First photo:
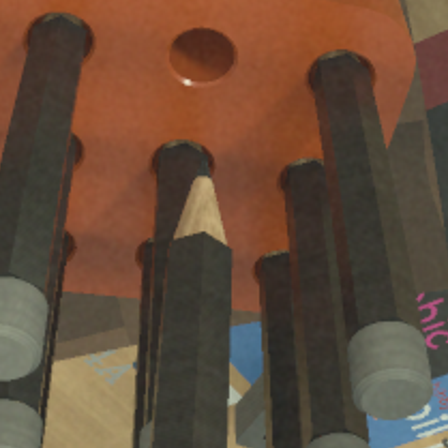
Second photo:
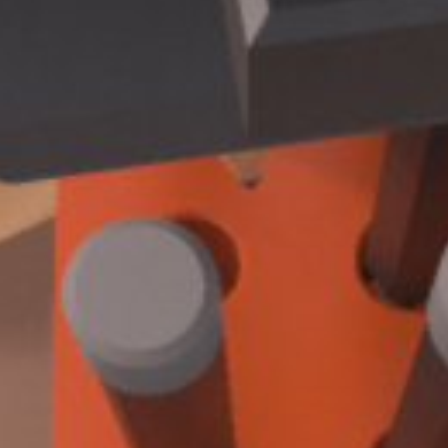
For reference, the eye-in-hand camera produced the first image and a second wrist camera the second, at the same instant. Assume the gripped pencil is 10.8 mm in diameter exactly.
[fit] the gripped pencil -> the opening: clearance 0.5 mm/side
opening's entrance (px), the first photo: (201, 57)
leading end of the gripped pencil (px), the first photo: (204, 162)
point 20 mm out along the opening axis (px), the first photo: (201, 120)
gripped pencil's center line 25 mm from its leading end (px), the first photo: (198, 259)
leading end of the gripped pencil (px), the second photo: (250, 184)
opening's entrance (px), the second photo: (190, 263)
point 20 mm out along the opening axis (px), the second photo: (181, 206)
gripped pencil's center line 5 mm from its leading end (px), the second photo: (248, 169)
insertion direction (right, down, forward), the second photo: [0.02, 0.30, 0.96]
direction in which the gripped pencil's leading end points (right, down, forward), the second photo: [0.05, 0.26, 0.96]
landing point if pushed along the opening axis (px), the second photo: (252, 250)
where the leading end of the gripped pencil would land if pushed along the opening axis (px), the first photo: (203, 91)
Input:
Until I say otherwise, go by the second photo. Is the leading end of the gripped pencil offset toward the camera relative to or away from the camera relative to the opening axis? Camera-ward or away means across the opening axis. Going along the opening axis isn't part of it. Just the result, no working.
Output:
away
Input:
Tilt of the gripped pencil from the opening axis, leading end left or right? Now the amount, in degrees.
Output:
right, 2°
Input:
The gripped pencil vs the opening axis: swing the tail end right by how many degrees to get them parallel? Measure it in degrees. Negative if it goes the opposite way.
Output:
2
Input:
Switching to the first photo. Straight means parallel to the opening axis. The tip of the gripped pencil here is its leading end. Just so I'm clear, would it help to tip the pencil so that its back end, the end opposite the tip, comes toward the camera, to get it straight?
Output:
No
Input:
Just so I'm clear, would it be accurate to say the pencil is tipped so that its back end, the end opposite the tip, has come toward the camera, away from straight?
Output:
Yes
